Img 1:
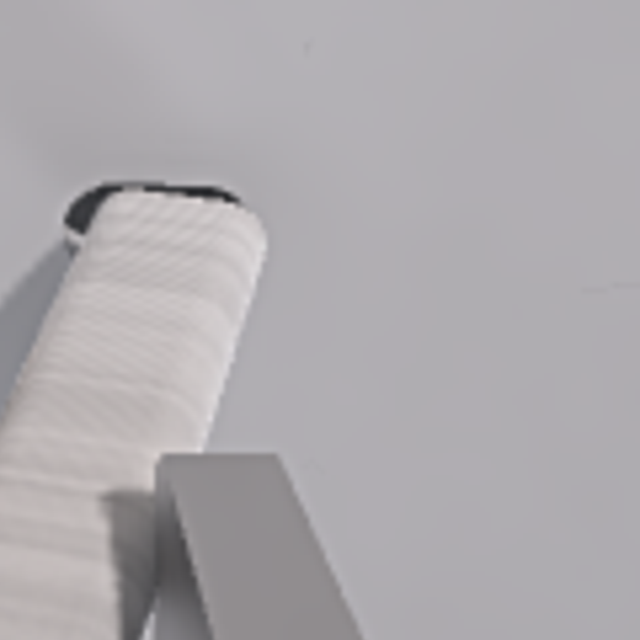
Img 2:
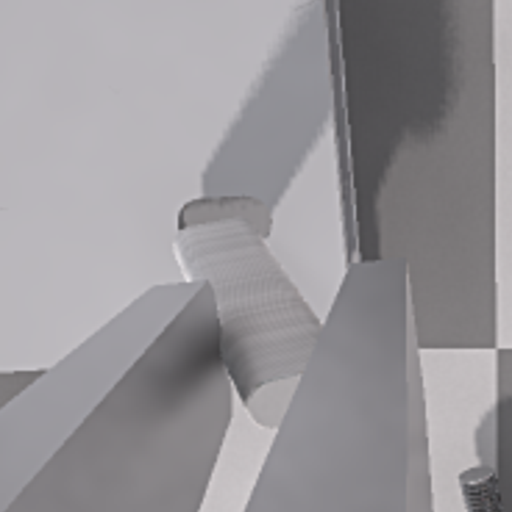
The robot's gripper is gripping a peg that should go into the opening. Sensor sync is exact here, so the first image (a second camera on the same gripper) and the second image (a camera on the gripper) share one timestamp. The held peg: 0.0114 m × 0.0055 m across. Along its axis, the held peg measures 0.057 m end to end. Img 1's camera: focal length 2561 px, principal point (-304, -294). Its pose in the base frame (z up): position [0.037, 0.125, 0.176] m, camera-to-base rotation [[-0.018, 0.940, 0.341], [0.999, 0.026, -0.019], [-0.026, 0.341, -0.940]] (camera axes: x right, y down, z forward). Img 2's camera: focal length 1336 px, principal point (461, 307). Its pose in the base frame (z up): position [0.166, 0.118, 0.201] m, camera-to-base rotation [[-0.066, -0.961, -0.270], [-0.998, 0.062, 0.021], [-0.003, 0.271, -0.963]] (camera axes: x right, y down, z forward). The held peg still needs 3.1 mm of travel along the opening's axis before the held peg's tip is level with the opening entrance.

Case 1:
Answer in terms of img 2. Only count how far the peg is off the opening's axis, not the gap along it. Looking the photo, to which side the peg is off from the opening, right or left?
Left

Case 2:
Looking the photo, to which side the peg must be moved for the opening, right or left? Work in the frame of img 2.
Right

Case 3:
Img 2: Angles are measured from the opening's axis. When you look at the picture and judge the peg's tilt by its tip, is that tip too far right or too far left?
The tip is too far left.

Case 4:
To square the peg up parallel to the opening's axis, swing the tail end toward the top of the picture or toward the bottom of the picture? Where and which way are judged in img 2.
up

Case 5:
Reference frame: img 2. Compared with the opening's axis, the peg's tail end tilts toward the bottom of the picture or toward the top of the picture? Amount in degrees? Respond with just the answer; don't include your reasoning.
down, 3°

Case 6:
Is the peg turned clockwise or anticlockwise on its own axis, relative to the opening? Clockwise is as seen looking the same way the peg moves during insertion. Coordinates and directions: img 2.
anticlockwise

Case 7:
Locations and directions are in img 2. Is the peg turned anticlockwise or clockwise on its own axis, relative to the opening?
anticlockwise

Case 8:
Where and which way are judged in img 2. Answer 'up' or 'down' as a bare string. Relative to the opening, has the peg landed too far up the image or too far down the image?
down

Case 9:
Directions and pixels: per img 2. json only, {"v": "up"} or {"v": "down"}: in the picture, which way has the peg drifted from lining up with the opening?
{"v": "down"}
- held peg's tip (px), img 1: (180, 232)
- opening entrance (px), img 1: (157, 230)
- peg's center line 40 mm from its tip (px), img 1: (54, 551)
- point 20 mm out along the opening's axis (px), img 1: (204, 404)
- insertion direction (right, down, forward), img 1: [0.03, -0.34, 0.94]
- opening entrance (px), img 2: (224, 222)
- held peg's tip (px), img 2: (215, 240)
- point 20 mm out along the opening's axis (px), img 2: (196, 256)
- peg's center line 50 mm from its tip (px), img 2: (290, 372)
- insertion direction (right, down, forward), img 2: [0.00, -0.27, 0.96]
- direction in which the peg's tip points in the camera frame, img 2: [-0.32, -0.31, 0.89]
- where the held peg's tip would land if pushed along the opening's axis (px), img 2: (219, 235)
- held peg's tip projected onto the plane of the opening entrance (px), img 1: (173, 207)
